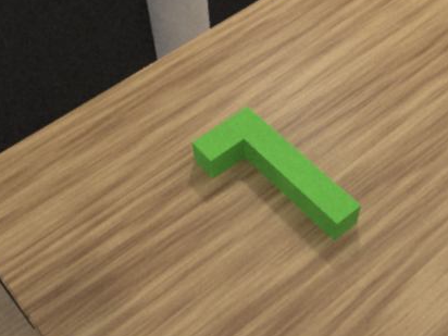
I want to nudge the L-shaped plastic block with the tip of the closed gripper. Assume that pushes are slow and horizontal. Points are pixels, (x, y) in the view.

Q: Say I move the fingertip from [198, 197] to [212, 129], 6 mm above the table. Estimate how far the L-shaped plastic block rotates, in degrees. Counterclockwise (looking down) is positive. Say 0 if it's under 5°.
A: -21
